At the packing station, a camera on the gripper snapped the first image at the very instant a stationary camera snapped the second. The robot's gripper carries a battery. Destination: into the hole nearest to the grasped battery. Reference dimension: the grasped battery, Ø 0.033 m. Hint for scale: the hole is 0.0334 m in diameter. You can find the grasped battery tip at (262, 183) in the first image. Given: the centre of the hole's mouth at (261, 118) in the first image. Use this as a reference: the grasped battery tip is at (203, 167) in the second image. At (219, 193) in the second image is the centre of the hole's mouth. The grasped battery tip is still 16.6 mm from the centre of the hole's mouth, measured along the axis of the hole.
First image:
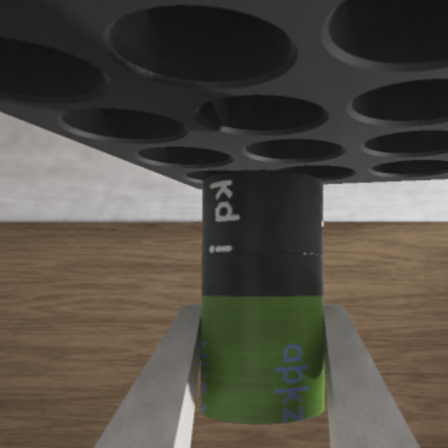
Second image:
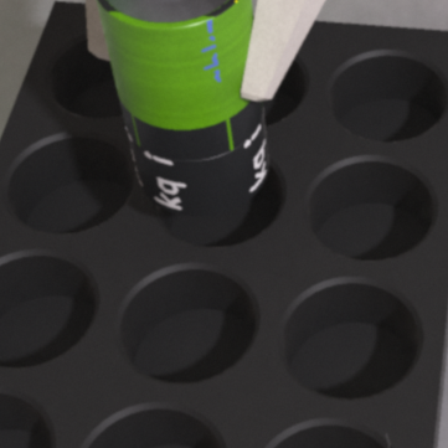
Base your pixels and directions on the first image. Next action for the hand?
Tilt the battery's back end 2° away from the camera, pivoting on its tip. Move the battery 4.9 mm toward the camera. Then guide it straight in.
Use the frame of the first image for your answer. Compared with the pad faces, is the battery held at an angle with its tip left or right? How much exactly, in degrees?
0°
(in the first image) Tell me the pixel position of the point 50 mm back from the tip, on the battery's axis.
(262, 367)
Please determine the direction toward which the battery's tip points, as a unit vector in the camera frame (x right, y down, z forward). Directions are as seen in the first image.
[0.00, -1.00, 0.07]
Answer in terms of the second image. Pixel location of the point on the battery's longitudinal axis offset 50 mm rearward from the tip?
(178, 15)
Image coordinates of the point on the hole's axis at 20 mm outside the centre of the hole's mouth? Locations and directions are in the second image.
(209, 144)
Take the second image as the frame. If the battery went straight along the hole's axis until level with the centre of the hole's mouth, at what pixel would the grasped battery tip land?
(212, 207)
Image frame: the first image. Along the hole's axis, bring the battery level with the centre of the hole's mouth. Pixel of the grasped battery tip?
(262, 123)
